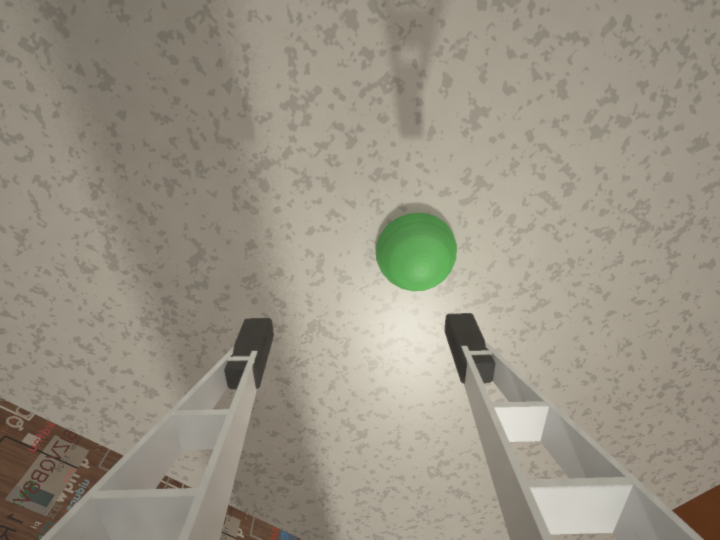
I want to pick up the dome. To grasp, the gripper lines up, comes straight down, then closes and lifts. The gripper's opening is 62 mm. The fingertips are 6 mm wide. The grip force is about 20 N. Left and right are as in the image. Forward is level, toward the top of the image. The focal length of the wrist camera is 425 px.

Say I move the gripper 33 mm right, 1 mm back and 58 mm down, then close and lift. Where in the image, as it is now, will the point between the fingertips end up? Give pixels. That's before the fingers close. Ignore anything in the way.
(424, 258)

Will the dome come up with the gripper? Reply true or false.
false
